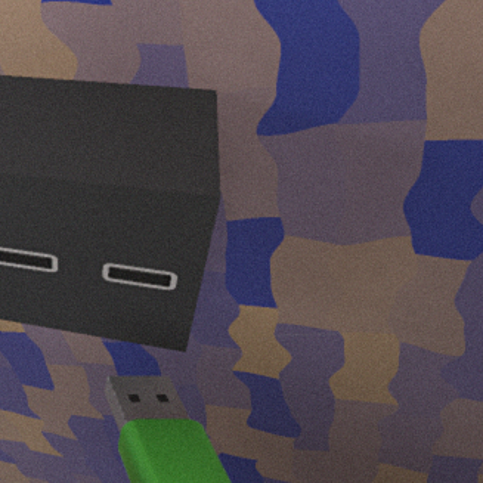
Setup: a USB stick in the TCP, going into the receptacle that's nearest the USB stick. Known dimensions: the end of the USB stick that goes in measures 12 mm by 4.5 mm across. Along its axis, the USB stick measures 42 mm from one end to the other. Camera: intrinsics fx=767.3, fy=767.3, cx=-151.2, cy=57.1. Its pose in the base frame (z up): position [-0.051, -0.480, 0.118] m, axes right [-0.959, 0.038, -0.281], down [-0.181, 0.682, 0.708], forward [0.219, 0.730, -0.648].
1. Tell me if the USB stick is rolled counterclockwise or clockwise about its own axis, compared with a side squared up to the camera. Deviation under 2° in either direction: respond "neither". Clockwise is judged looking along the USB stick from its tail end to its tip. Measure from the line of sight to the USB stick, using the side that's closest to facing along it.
Clockwise
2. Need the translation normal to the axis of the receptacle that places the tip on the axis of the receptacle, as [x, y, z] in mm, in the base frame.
[-0.1, 1.8, 0.0]
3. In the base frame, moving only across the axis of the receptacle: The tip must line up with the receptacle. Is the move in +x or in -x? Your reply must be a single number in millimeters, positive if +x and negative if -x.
-0.1
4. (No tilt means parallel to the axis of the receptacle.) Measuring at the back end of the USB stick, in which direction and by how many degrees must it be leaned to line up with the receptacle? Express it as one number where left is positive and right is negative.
+20°
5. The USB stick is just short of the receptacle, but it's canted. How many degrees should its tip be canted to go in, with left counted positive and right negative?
-20°
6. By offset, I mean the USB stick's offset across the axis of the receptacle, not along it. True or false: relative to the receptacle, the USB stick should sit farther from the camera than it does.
True
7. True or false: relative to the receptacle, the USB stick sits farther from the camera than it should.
False
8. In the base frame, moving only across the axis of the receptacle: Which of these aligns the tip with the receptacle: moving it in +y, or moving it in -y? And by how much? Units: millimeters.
+y, 1.8 mm
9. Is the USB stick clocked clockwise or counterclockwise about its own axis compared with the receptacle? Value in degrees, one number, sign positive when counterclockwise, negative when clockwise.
-8
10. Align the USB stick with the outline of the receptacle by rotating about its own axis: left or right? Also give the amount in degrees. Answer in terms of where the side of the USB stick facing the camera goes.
Left, 8°
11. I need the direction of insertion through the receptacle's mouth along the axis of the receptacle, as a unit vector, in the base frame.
[0.00, 0.00, -1.00]
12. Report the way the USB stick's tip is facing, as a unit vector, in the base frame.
[0.27, 0.40, -0.87]
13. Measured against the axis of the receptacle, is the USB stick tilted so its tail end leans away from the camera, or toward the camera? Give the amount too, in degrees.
Toward, 21°
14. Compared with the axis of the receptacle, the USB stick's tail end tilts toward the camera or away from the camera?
Toward
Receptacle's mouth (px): (139, 276)
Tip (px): (136, 383)
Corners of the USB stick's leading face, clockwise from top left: (106, 374), (168, 374), (165, 392), (103, 392)
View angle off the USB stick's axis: 49°
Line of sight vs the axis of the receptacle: 60°
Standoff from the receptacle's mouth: 24.2 mm
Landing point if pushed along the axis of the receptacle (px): (140, 272)
